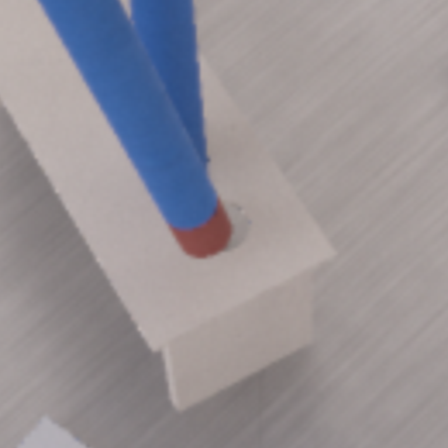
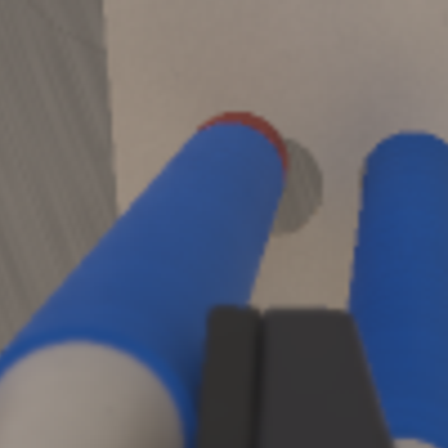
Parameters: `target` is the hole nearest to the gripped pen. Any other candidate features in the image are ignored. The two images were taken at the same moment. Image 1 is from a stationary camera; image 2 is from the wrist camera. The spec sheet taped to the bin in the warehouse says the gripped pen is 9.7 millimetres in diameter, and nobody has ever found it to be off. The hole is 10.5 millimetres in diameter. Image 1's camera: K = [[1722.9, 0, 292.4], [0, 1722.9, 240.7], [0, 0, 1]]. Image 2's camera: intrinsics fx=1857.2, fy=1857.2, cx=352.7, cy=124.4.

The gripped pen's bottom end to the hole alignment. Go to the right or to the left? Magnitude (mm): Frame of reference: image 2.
3.6 mm right

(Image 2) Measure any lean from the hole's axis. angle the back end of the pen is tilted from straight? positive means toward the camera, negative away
+11°

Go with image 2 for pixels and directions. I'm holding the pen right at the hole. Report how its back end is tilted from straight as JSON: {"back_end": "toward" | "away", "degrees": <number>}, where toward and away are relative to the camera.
{"back_end": "toward", "degrees": 11}

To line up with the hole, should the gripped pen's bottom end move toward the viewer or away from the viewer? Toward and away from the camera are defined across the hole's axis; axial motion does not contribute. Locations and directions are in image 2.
away

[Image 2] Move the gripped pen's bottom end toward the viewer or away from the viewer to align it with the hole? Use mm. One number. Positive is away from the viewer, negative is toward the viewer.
+2.8
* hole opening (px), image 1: (219, 225)
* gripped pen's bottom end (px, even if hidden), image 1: (205, 234)
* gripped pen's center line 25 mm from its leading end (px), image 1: (168, 166)
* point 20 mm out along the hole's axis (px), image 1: (214, 165)
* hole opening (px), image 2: (269, 186)
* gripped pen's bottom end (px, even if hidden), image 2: (237, 161)
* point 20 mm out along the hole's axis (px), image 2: (249, 257)
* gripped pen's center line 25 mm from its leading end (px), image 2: (217, 197)
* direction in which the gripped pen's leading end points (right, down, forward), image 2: [0.00, -0.09, 1.00]
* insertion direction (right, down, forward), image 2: [0.04, -0.28, 0.96]
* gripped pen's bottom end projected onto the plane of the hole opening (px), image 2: (242, 149)
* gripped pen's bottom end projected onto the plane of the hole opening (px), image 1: (207, 246)
